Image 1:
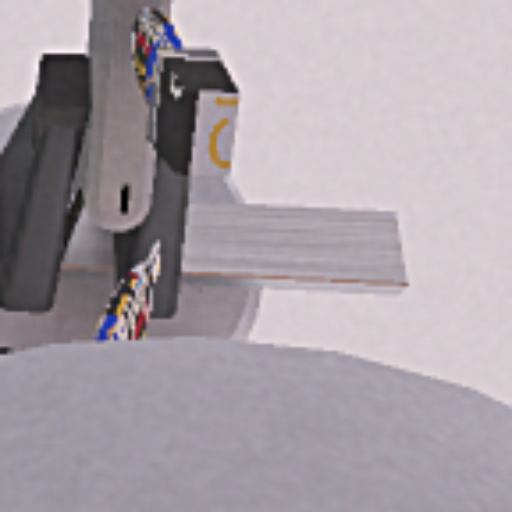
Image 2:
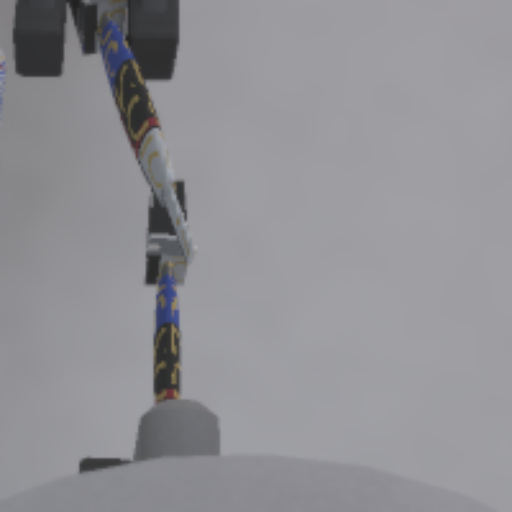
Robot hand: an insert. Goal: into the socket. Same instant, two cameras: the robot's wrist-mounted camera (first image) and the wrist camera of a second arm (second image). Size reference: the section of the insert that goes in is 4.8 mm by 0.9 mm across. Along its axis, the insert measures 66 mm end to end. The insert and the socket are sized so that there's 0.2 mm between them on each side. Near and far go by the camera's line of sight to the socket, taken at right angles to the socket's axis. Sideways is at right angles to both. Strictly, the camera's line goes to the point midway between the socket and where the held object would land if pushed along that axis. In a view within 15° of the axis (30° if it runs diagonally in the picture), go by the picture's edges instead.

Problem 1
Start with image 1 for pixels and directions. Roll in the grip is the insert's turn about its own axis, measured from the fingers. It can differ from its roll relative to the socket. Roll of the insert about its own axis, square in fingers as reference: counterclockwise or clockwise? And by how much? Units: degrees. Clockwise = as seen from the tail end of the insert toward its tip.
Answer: Hard to tell from this view: somewhere between 20° clockwise and 10° counterclockwise. A closer look or another angle would help.
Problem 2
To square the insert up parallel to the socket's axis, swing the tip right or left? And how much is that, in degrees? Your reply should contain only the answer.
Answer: left, 16°
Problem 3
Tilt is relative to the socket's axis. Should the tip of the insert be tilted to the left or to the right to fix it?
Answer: The tip should be tilted to the left.
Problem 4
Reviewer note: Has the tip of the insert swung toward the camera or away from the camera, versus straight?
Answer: The tip has swung 7° away from the camera.
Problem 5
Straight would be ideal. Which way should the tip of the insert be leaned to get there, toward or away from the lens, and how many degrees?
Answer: Toward the lens, 7°
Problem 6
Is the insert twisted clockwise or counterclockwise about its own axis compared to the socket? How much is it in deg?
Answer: Unclear from this view: somewhere between 9° clockwise and 21° counterclockwise. I'd look again from closer, or from another side.
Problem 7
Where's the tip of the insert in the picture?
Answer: [156, 257]
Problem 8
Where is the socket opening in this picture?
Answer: [124, 199]
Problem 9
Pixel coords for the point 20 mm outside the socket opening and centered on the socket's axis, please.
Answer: [141, 245]
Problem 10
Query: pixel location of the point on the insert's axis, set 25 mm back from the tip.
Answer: [125, 329]
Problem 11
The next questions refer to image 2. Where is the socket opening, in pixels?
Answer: [184, 409]
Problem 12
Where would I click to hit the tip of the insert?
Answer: [191, 256]
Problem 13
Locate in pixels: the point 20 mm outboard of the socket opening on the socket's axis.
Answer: [182, 283]
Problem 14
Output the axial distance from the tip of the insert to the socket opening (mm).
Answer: 24.7 mm
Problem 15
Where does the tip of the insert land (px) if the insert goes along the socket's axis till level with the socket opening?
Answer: [194, 410]
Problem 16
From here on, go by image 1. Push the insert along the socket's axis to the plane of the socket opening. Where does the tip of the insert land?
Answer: [134, 199]
